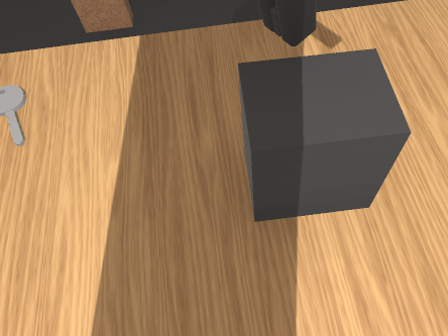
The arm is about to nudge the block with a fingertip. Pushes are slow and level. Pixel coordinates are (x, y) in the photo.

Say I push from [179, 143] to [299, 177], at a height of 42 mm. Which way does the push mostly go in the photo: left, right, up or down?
right

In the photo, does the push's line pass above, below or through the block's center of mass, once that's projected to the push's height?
Below it

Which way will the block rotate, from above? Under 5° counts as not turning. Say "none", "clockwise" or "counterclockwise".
counterclockwise
